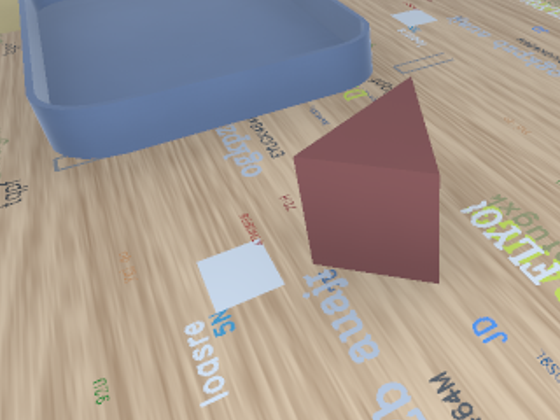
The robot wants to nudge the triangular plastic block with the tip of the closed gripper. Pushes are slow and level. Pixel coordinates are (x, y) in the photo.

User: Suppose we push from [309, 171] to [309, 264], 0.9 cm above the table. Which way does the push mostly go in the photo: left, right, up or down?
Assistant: down

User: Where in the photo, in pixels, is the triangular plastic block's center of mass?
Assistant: [386, 186]

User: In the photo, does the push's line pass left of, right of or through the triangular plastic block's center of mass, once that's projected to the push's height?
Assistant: Left of it

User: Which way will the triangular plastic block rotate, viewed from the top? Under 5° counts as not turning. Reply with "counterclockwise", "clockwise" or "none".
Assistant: counterclockwise
